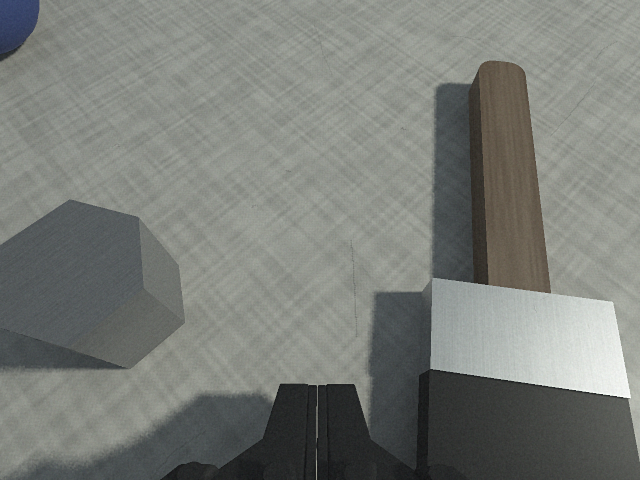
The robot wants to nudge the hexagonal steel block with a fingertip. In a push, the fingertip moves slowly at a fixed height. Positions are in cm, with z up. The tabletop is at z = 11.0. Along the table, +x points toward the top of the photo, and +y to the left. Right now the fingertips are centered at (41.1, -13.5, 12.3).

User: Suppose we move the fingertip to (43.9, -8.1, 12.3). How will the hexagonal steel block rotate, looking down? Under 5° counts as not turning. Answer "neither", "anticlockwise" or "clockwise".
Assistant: neither

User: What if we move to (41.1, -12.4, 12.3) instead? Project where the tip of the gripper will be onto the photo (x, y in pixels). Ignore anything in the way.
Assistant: (270, 414)

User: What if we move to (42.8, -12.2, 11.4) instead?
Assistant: (271, 349)
